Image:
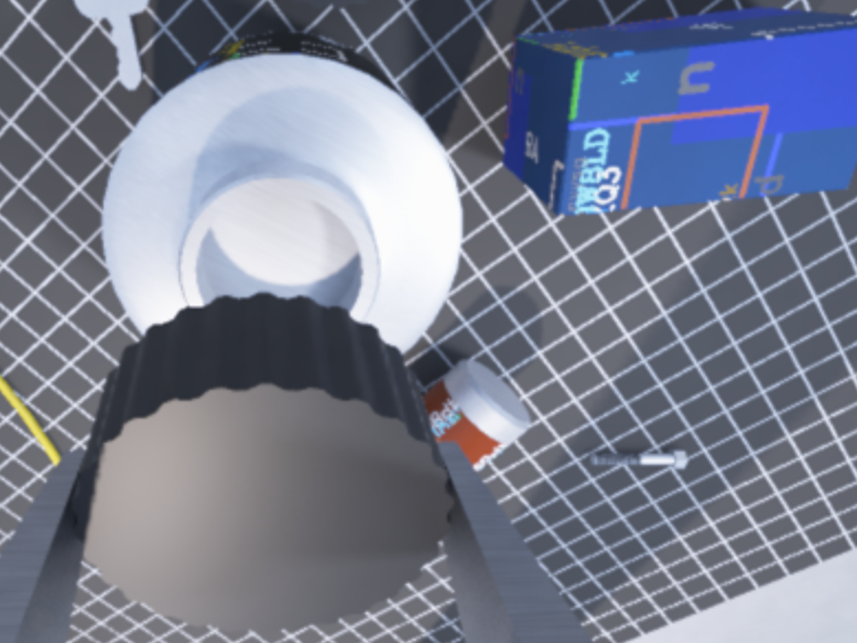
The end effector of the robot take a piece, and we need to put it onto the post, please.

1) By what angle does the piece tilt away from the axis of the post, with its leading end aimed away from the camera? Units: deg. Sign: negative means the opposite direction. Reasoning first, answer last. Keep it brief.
If it were straight, the piece would be seen about 37° from end-on
It's seen about 43° from end-on
Its tail end leans 43 - 37 = 6° away from the camera, so its leading end points toward the camera
Answer: -6
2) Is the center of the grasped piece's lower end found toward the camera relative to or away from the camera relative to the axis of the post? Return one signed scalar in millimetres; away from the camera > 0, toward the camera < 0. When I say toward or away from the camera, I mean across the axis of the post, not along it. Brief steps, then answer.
Leading end at (261, 429), post at (278, 276)
Gap along the axis ≈ 59.7 mm
Pushed straight on, it lands at (272, 293)
Its miss has a component of 16.9 px away from the camera
Scale that way ≈ 3.51 px/mm
Offset = 16.9 / 3.51 = 4.8 mm
Answer: 4.8
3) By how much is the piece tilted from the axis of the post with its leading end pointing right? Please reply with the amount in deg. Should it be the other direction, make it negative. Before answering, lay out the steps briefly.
Leading end at (261, 429)
20 mm back along its center line: (263, 514)
If it were straight, that would be at (255, 505)
The difference has a component of 8.1 px right
At about 6.22 px/mm, that's 8.1 / 6.22 = 1.3 mm
Its tail end leans asin(1.3 / 20) = 4° that way, so its leading end points left
Answer: -4
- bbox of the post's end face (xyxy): [181, 178, 376, 360]
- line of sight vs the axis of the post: 24°
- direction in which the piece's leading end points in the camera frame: [-0.03, -0.61, 0.79]
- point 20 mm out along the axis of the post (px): (276, 311)
